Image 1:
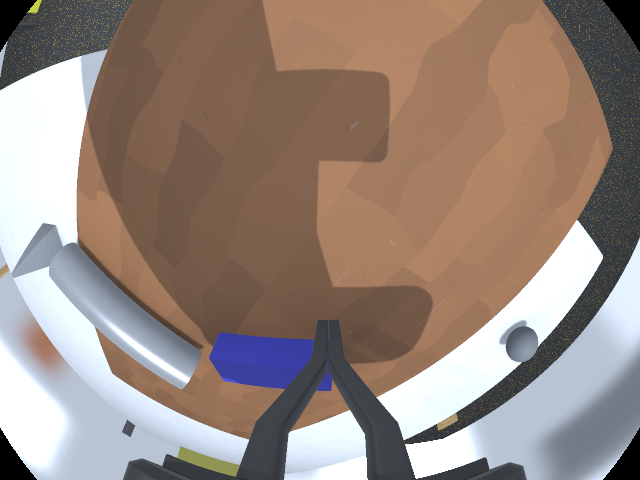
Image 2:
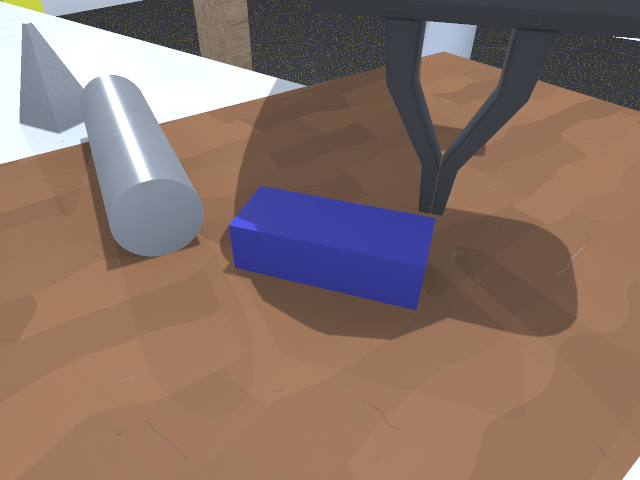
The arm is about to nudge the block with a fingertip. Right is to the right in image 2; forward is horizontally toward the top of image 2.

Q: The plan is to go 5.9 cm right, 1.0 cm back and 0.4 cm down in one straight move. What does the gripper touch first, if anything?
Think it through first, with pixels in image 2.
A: Path of the gripper's tip: [432, 205] to [570, 227]
Height above the table: 1.2 cm to 0.7 cm
Nothing is in the way.
Answer: Nothing
